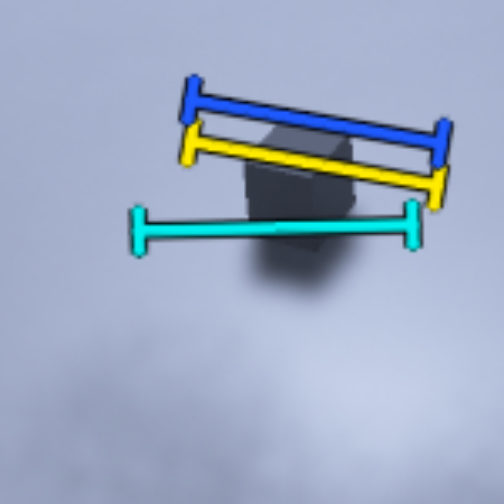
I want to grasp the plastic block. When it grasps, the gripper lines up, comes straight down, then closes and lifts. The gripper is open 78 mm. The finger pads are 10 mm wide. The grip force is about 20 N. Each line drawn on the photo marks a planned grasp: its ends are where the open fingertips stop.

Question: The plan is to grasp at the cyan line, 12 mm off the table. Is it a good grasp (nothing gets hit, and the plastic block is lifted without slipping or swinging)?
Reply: No
